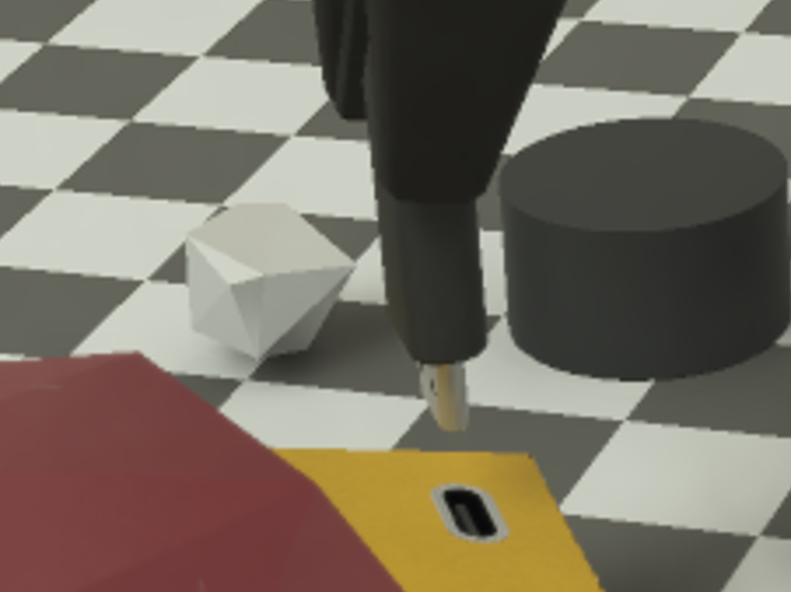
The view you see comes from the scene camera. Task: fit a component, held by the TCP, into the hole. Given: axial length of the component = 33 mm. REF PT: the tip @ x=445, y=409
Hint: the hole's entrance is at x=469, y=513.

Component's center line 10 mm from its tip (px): x=434, y=298
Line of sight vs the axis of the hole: 66°
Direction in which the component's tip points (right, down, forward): [0.07, 0.82, 0.56]
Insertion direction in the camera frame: [-0.13, 0.86, 0.49]
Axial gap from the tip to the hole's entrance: 7.7 mm
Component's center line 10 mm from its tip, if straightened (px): x=460, y=294
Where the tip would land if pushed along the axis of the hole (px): x=434, y=497
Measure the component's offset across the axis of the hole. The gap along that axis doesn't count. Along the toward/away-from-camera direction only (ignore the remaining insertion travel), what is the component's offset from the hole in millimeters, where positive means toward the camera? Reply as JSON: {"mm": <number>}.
{"mm": -2.3}
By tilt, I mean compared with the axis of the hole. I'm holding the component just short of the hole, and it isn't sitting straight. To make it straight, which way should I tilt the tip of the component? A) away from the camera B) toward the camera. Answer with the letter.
B
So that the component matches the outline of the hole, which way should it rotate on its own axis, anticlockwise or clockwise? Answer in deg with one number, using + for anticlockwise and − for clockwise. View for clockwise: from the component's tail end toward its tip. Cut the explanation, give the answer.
-2
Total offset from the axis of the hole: 3.7 mm
